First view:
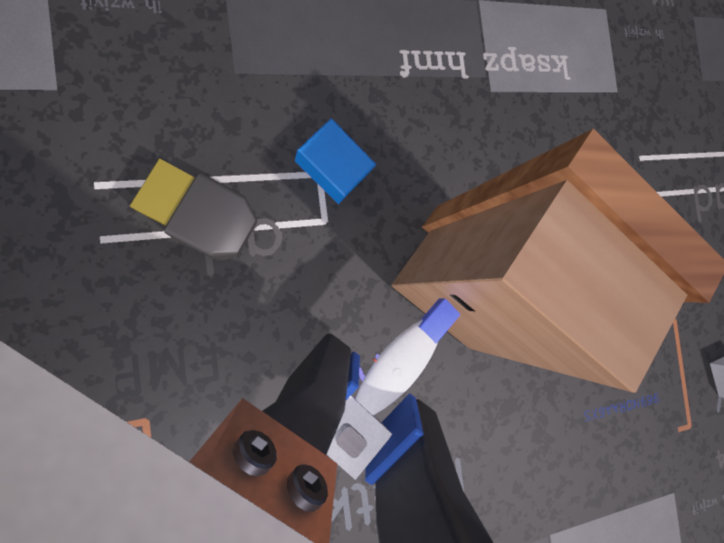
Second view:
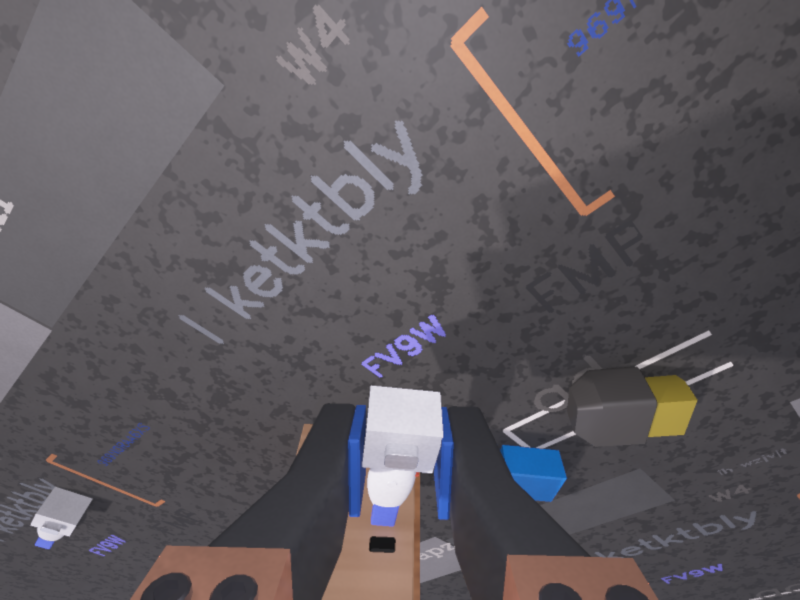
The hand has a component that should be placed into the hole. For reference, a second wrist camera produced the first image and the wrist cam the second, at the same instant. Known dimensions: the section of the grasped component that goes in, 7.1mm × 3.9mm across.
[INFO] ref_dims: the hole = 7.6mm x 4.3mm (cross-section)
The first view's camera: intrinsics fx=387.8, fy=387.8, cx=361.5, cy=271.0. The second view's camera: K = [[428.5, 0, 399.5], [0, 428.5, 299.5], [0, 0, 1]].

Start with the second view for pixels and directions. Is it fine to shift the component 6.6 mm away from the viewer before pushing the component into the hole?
Not yet. That move goes the wrong way. Swing the component's back end 6° to the left, pivoting on its tip. Move the component 6.6 mm toward the viewer. Then guide it straight in.
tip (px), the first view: (449, 306)
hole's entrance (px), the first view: (462, 303)
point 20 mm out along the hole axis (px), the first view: (421, 363)
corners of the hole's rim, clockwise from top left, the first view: (448, 294), (456, 294), (476, 311), (468, 311)
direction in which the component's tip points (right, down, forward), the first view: [0.67, -0.71, 0.21]
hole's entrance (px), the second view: (382, 544)
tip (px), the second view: (382, 519)
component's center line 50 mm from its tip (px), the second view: (404, 414)
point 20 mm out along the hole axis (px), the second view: (381, 510)
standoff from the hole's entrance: 1.0 mm
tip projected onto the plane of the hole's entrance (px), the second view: (383, 521)
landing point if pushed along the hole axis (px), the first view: (451, 303)
